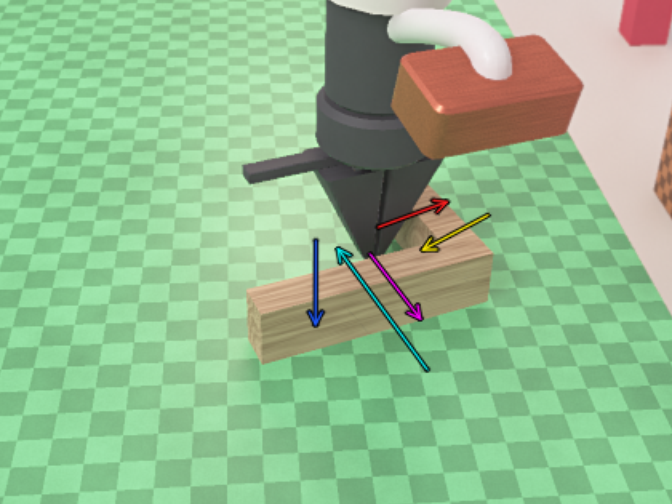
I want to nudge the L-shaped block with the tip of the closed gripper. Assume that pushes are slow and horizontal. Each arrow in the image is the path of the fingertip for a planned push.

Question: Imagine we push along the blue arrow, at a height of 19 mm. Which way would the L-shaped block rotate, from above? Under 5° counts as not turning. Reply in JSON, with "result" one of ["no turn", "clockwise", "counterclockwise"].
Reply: {"result": "counterclockwise"}
